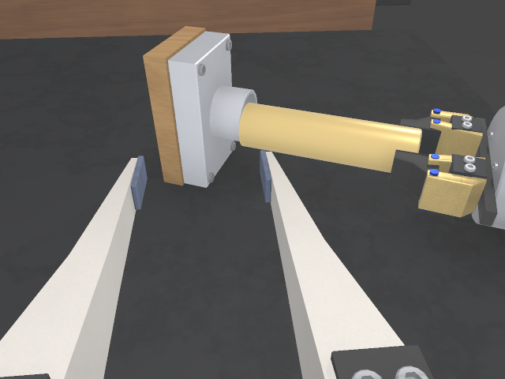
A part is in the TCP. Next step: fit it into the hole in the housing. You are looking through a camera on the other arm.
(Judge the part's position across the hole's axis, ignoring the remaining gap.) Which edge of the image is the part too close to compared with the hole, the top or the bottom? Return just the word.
bottom
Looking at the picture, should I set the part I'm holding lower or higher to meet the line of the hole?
higher
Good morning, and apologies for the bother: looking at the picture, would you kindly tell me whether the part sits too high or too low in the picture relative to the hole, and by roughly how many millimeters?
Too low, by 6 mm
